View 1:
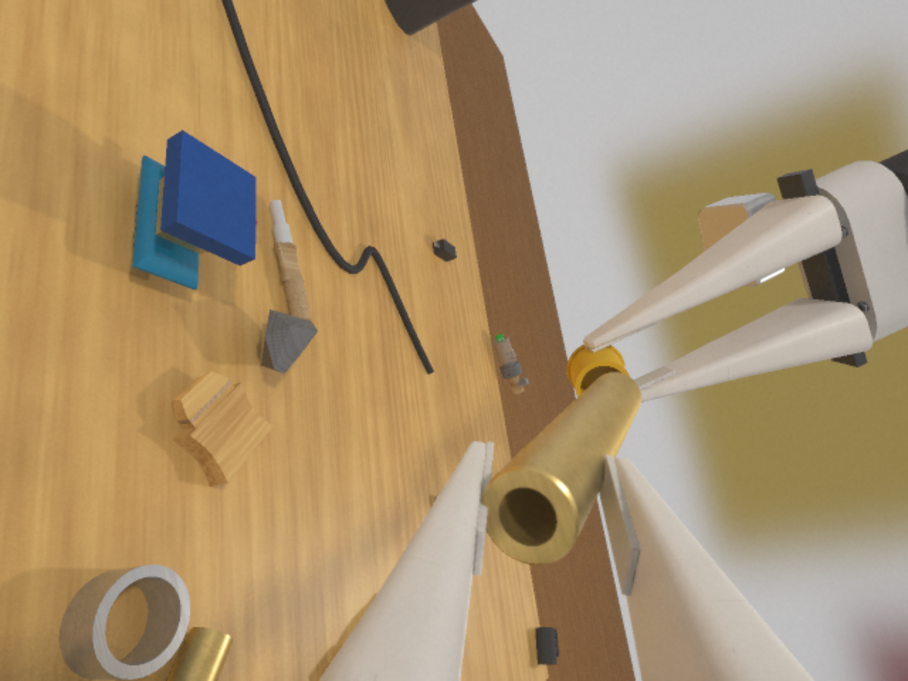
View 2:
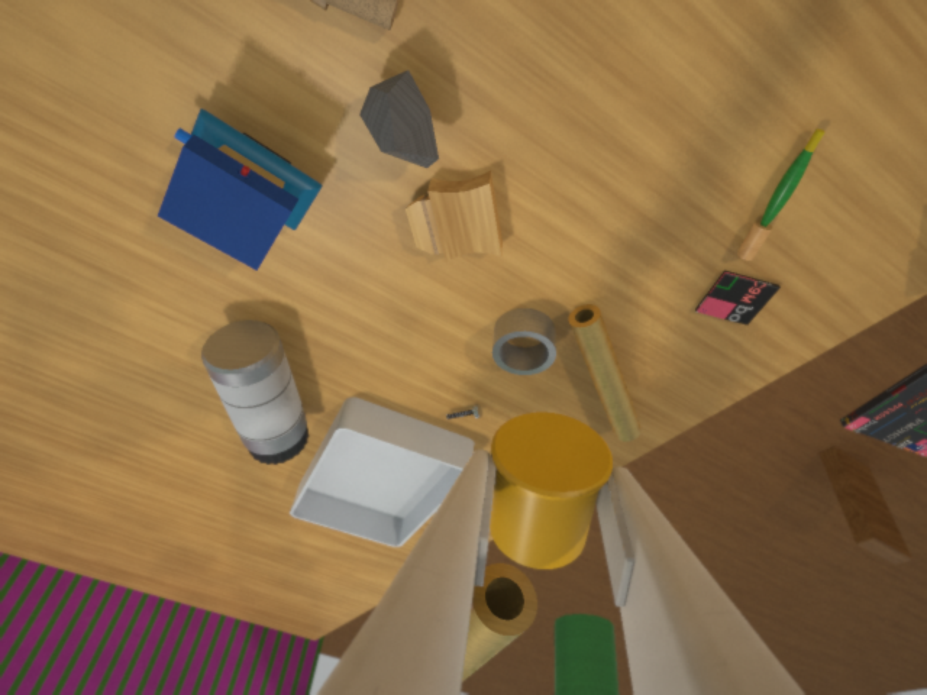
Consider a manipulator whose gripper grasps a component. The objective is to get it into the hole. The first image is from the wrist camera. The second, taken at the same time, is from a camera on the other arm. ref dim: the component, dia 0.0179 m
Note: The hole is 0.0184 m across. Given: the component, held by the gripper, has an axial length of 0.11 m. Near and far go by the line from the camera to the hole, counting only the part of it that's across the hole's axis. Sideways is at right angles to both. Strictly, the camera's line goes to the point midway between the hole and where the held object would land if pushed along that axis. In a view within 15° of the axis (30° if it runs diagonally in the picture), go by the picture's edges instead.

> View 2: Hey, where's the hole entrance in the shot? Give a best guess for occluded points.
(537, 527)
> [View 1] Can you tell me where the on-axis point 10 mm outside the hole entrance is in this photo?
(607, 395)
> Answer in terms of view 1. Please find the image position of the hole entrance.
(603, 387)
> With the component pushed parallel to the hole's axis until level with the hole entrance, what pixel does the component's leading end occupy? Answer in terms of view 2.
(514, 531)
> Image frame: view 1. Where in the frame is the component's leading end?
(615, 396)
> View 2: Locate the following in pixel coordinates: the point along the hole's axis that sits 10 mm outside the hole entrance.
(532, 554)
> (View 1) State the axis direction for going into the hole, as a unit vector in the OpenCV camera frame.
[0.12, -0.26, 0.96]
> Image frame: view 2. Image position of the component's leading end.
(504, 598)
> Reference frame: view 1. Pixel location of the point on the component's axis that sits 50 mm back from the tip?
(589, 431)
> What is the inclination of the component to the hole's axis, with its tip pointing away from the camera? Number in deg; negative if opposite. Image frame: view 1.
16
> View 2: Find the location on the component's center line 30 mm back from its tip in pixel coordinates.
(472, 631)
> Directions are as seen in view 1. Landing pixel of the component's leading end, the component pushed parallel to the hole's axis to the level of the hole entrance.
(604, 373)
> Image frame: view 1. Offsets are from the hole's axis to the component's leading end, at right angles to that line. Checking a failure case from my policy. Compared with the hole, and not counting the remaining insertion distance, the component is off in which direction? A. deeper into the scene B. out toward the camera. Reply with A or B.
B
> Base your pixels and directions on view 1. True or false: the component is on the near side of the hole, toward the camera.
True
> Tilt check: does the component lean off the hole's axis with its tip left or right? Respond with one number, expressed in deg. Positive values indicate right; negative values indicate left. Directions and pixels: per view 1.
12
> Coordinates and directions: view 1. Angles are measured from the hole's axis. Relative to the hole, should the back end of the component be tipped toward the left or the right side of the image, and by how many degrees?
Toward the right side, 12 degrees
